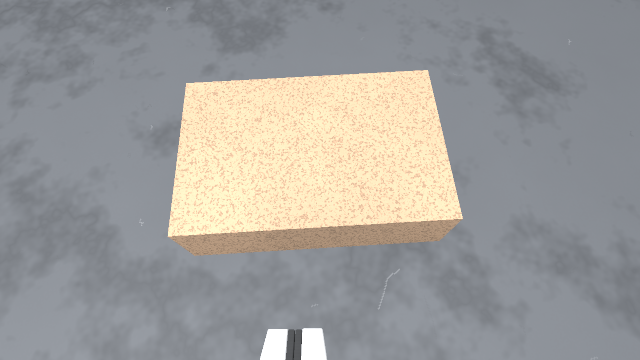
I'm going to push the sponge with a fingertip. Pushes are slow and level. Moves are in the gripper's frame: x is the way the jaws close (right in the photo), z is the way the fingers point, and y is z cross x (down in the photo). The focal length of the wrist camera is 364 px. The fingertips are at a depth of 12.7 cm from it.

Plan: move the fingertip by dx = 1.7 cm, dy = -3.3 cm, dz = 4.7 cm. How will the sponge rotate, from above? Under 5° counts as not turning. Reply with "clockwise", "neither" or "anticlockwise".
anticlockwise
